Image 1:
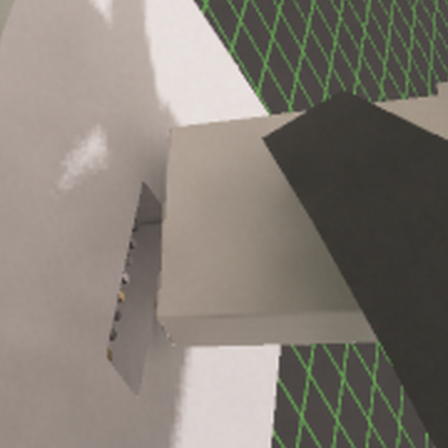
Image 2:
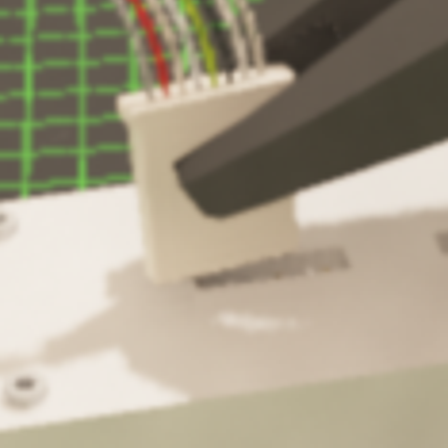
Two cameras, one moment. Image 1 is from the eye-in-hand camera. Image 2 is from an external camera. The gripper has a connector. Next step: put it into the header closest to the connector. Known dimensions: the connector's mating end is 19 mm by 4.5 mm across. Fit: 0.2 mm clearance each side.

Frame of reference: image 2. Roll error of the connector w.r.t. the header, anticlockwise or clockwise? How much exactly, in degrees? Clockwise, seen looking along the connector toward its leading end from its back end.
anticlockwise, 11.3°
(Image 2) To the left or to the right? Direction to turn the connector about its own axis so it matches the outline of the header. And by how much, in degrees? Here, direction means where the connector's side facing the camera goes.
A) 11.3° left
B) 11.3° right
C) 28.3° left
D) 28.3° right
A
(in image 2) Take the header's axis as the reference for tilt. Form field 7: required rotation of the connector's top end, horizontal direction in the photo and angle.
Right, 1.8°
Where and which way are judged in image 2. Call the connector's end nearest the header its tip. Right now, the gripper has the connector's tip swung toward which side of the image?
Right
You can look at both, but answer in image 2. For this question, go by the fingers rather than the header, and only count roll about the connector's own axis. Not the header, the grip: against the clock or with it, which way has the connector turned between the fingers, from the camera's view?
against
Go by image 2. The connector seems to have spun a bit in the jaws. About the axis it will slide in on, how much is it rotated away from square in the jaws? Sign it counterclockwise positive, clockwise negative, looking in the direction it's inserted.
11.4°
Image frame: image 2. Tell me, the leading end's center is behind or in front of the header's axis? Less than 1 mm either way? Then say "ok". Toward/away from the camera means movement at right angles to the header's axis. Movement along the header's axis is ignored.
ok
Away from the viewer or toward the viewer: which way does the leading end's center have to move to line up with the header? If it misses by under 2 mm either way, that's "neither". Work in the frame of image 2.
neither
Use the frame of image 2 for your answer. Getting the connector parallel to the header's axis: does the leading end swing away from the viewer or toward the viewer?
away
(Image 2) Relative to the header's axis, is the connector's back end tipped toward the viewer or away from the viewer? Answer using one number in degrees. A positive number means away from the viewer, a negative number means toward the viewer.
9.7
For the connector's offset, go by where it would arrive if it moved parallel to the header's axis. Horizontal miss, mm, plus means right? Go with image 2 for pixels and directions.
-5.8 mm
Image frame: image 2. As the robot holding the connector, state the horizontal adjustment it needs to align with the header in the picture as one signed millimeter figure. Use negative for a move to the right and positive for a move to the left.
-5.8 mm
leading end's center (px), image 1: (171, 232)
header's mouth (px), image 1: (140, 283)
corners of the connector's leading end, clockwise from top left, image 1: (168, 125), (186, 156), (174, 350), (153, 319)
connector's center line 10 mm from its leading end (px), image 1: (297, 223)
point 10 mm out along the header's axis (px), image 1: (260, 260)
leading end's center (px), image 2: (222, 261)
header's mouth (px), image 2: (270, 267)
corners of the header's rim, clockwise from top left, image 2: (190, 267), (342, 245), (350, 268), (196, 290)
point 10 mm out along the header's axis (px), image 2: (267, 201)
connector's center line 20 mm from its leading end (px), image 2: (209, 112)
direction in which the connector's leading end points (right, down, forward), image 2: [0.08, 0.85, 0.51]
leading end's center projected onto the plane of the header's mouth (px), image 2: (223, 271)
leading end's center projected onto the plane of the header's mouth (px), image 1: (154, 236)
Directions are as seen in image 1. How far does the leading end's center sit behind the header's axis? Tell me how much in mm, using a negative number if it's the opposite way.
4.7
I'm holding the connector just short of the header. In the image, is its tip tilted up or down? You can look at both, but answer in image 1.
Up
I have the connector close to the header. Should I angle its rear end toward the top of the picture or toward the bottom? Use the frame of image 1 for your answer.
Top
